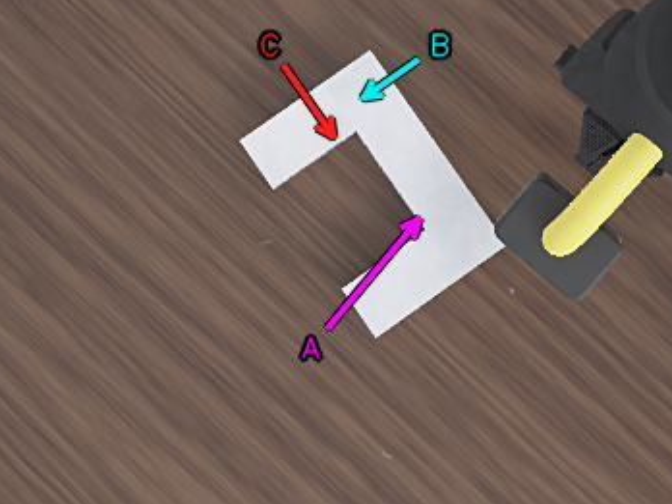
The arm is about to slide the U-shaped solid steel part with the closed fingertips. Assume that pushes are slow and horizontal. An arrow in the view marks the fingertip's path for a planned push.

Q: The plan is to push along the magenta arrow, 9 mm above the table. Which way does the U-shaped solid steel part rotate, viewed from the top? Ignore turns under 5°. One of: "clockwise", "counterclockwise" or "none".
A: counterclockwise
